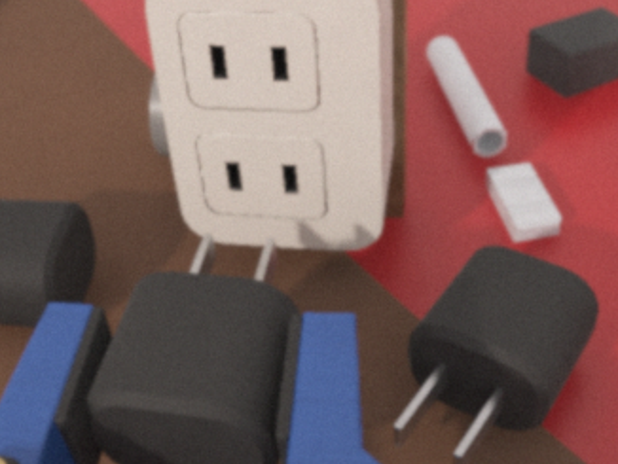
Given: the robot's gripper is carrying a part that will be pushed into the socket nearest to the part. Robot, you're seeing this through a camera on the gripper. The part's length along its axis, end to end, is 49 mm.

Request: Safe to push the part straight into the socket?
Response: Yes. It's lined up and straight, so push it straight in.
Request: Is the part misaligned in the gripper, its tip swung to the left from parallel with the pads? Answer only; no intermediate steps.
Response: No
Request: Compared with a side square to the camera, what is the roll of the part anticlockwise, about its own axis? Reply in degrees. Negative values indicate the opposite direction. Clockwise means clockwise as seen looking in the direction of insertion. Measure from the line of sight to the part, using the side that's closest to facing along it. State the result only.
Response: 20
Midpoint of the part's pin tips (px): [241, 246]
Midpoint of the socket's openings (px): [262, 178]
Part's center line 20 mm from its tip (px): [218, 318]
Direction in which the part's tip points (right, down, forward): [0.09, -0.54, 0.84]
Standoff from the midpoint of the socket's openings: 22.2 mm
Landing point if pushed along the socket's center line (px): [263, 179]
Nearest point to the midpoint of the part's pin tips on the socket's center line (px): [239, 245]
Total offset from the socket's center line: 0.5 mm
